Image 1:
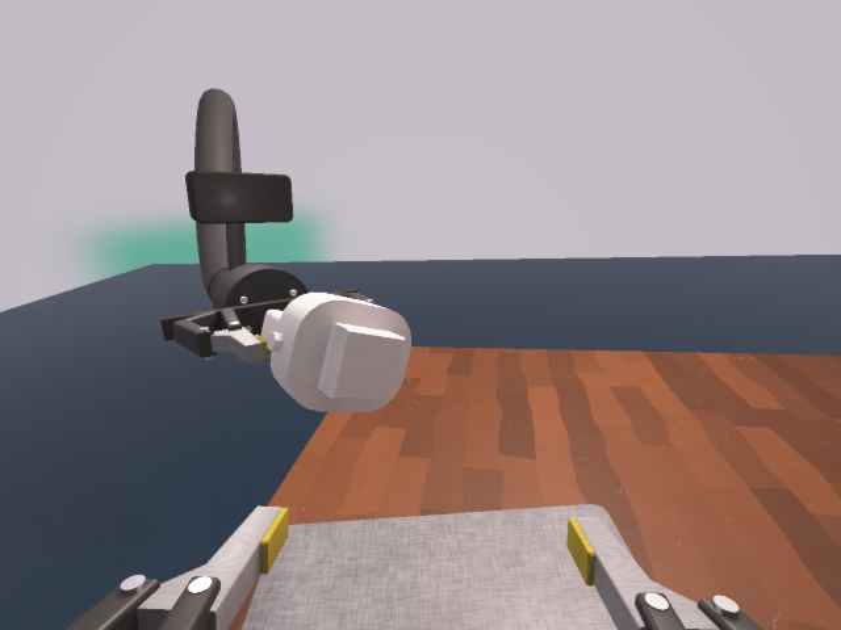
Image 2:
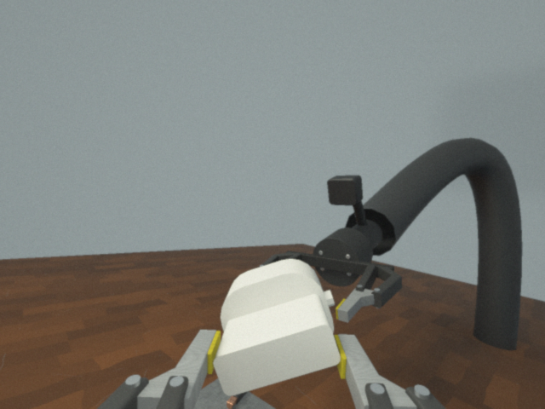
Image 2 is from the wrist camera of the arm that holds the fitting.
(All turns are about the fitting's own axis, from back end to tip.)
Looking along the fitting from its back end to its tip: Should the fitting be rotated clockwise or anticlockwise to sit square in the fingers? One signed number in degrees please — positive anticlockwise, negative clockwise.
-19.7
